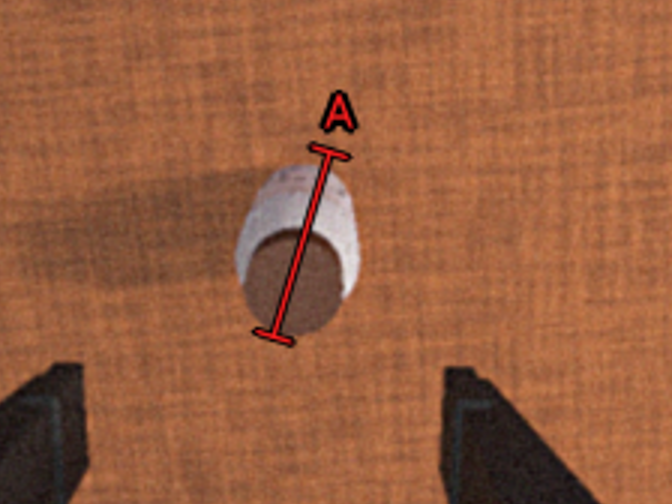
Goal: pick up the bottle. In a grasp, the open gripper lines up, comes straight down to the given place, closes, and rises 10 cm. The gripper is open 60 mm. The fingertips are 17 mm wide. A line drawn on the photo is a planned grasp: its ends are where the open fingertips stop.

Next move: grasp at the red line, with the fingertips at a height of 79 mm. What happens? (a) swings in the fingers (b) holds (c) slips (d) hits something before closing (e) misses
b
